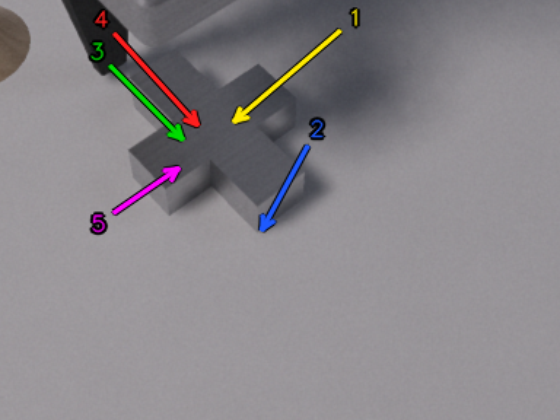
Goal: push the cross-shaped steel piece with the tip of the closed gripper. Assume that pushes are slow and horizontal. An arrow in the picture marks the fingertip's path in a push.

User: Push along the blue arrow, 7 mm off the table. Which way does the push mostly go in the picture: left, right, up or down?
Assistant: down

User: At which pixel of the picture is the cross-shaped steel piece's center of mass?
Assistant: (214, 137)

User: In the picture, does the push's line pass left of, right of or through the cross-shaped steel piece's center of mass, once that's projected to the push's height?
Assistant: Right of it

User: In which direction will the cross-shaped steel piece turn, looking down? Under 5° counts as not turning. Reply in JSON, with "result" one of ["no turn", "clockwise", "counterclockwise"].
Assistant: {"result": "clockwise"}
